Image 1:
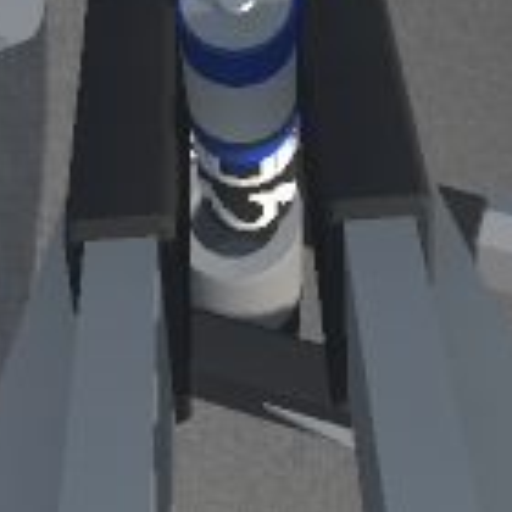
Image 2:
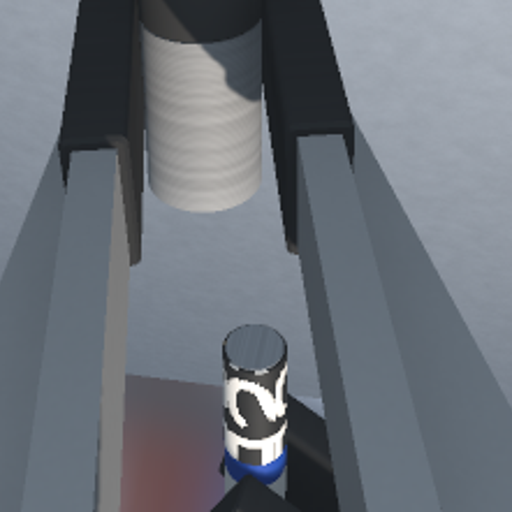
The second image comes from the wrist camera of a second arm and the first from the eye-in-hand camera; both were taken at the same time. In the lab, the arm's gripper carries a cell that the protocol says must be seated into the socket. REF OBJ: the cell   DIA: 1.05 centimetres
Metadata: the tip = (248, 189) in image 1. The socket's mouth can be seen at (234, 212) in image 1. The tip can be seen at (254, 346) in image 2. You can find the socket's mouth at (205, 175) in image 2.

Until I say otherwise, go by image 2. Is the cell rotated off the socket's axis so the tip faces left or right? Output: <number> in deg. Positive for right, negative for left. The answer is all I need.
0
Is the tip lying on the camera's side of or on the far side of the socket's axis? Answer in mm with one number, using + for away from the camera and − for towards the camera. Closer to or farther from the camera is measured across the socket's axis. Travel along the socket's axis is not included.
-4.7
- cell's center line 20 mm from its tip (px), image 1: (243, 114)
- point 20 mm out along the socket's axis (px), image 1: (229, 152)
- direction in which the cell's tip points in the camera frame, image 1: [-0.01, 0.55, 0.83]
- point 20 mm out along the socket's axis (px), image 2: (207, 278)
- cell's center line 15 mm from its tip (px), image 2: (255, 415)
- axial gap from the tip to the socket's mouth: 29.7 mm
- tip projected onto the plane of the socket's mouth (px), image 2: (254, 194)
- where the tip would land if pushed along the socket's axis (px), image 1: (253, 276)
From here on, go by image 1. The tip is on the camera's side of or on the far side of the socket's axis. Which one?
camera's side
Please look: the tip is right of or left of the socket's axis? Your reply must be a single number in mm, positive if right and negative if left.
1.8
